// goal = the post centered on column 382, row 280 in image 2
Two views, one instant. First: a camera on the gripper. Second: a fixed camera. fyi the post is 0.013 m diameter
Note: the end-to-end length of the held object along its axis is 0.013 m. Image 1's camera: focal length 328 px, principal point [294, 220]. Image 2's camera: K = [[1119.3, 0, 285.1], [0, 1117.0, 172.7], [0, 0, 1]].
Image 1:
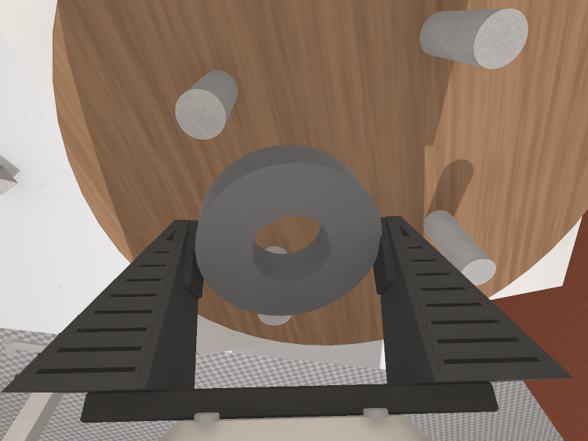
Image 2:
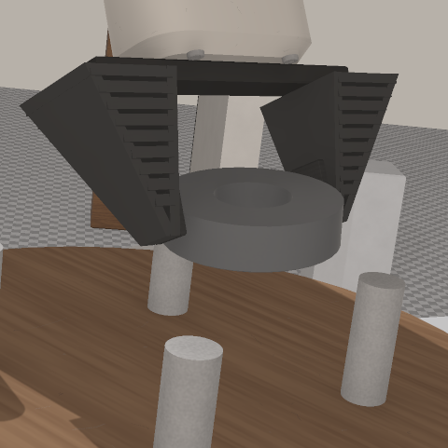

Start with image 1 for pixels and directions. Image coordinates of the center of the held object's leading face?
[285, 224]
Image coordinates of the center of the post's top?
[200, 115]
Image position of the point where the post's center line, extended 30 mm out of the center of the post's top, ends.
[169, 156]
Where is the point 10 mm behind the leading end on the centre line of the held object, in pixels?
[290, 244]
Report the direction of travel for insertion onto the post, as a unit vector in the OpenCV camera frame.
[-0.05, -0.52, 0.85]
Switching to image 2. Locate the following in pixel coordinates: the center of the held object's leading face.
[250, 237]
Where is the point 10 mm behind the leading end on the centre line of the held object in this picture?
[252, 204]
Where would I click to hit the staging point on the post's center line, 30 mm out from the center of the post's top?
[399, 176]
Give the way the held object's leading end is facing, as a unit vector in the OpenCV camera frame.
[-0.06, 0.95, 0.30]
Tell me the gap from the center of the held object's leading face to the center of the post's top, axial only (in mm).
3.7 mm
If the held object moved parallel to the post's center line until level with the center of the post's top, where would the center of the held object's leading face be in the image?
[249, 250]
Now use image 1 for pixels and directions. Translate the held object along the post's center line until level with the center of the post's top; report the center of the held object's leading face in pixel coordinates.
[285, 218]
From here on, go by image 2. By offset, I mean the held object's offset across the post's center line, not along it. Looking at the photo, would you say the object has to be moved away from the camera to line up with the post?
No
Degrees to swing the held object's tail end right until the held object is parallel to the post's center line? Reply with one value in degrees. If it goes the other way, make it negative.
4
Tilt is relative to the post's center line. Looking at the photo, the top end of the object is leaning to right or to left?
left
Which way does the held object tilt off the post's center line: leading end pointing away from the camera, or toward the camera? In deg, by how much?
Away, 3°
